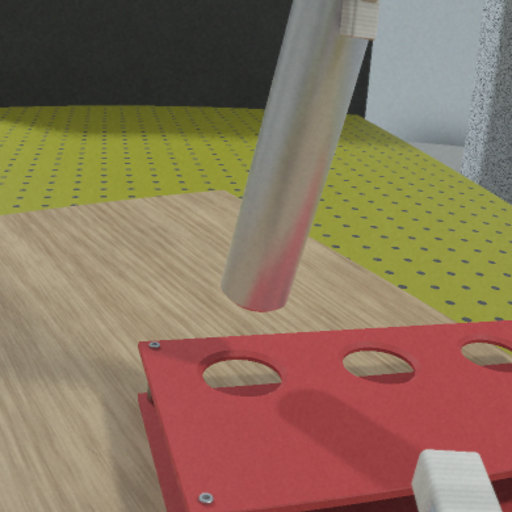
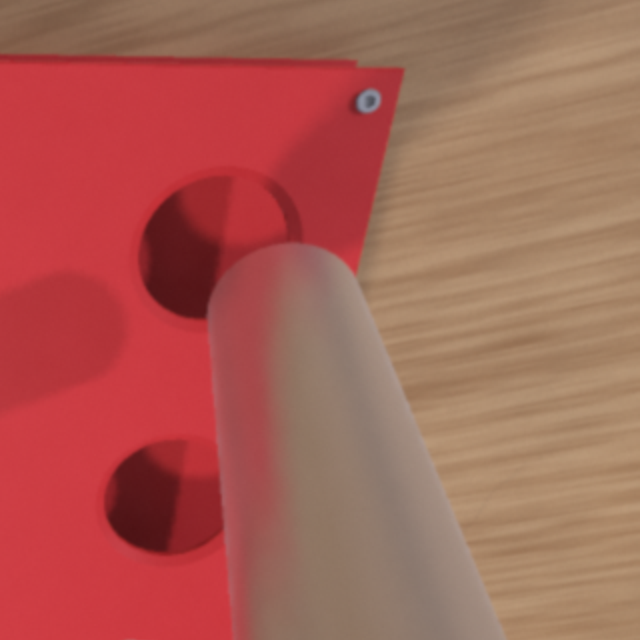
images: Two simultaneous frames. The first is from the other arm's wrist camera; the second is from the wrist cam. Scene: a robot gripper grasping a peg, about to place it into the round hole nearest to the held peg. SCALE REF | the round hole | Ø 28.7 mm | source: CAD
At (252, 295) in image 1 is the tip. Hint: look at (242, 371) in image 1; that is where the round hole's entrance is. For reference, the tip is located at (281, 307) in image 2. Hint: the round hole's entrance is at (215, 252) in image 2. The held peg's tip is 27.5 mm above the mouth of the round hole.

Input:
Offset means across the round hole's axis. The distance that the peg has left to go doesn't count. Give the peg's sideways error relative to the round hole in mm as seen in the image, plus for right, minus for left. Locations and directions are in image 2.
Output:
+5.2 mm
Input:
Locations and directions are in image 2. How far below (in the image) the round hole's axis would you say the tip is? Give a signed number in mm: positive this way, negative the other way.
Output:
+2.9
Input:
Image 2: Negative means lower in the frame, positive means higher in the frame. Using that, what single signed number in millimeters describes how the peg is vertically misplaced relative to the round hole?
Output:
-2.9 mm
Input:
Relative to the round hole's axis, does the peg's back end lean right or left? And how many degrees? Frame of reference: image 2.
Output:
9.9° left
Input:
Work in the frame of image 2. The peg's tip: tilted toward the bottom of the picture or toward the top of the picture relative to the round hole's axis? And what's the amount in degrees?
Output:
6.8° up
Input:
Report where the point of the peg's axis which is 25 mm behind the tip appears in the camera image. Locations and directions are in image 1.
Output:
(271, 233)
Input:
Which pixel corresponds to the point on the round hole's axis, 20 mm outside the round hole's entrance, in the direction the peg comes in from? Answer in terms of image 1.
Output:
(247, 321)
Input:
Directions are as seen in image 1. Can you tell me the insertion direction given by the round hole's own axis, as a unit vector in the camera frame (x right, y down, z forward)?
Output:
[-0.04, 0.88, 0.47]
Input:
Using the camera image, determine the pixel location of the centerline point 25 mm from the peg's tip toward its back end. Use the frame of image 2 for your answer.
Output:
(296, 370)
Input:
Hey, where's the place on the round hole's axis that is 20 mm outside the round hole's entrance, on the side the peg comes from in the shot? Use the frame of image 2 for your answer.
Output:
(241, 278)
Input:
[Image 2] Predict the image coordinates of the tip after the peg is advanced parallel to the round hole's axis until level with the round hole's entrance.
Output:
(239, 268)
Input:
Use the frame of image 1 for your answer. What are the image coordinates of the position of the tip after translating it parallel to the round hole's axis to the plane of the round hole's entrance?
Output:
(246, 364)
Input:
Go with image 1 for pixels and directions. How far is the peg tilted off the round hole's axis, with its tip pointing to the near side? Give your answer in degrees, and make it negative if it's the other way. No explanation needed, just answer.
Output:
-7.3
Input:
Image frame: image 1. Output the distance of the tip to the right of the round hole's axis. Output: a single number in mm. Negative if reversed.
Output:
+1.1
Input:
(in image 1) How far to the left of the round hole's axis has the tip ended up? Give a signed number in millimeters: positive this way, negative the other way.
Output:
-1.1
